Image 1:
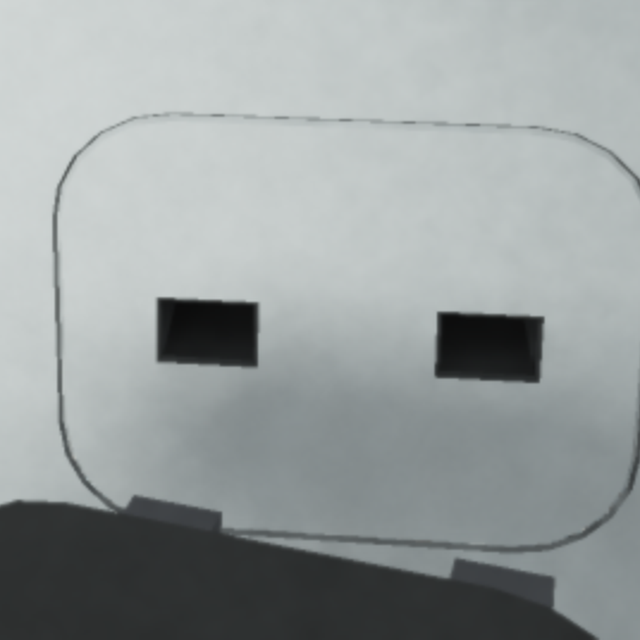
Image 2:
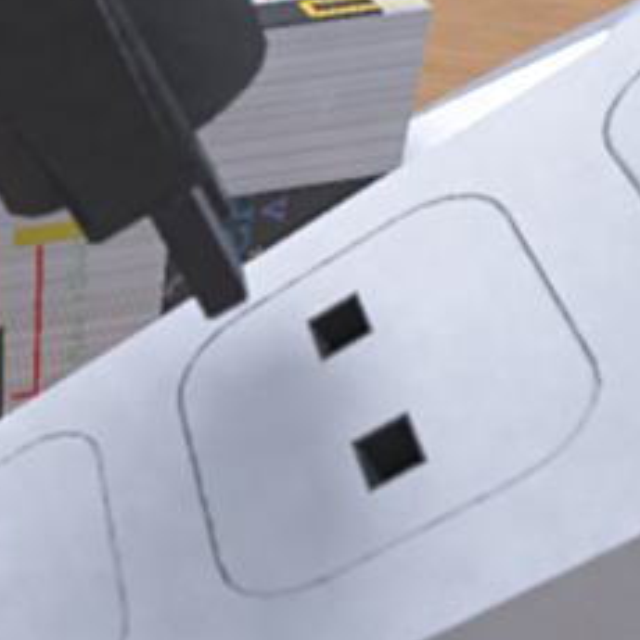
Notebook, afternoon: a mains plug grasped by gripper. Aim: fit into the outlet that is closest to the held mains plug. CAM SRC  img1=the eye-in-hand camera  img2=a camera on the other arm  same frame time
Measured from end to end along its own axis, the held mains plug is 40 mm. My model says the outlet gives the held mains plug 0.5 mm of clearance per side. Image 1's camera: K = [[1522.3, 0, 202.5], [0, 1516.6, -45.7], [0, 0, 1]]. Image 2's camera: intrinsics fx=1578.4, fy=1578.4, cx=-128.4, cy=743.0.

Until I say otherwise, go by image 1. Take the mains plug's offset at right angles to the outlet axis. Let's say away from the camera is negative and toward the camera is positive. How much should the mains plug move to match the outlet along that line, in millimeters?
+4 mm

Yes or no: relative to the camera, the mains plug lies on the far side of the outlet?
Yes

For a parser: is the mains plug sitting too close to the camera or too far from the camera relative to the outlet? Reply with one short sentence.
It is too far from the camera.

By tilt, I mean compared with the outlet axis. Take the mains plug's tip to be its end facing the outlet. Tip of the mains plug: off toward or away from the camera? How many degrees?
Away, 3.3°

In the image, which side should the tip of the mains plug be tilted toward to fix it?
Left
